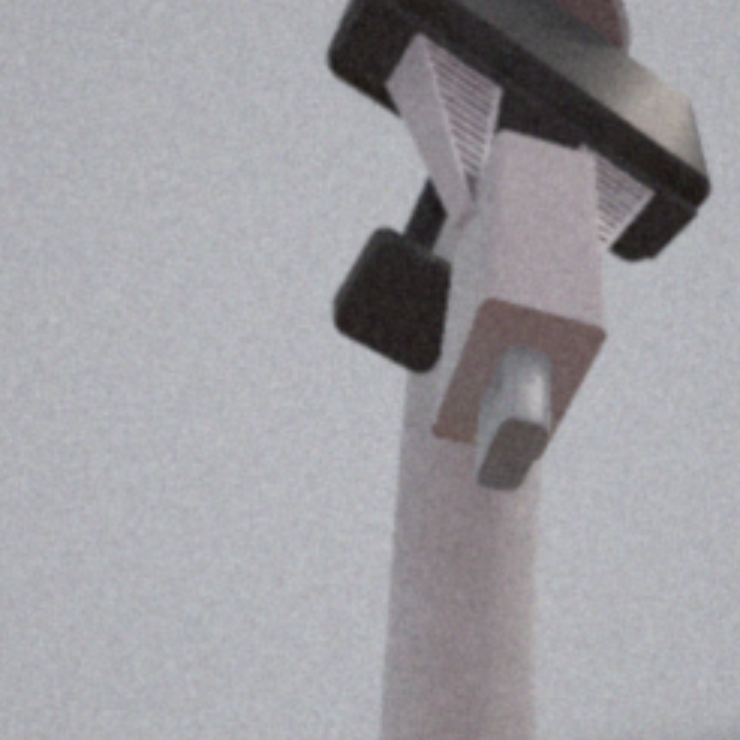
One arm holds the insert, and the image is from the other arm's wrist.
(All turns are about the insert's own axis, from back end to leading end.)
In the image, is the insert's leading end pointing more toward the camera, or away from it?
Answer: Toward
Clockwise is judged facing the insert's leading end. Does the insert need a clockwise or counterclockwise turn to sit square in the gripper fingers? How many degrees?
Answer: Clockwise, 18°
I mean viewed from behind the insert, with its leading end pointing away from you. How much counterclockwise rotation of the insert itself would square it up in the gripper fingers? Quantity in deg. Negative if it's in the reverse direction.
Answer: 18
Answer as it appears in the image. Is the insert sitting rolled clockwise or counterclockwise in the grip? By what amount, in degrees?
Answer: Counterclockwise, 18°
